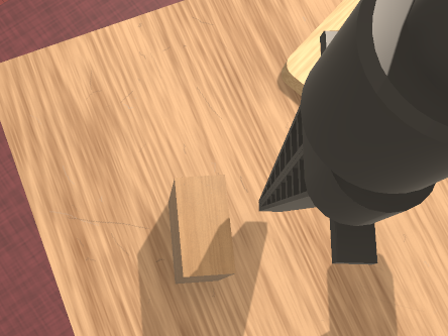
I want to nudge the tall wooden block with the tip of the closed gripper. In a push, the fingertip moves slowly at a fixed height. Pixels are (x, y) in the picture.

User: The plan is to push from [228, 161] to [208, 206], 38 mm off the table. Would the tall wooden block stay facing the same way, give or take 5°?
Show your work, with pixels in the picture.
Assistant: In the picture, it goes mostly down.
The center of mass is at [198, 233].
The push's line passes through the center of mass.
Pushing down, through the center of mass, slides it with almost no turn.
Answer: Yes
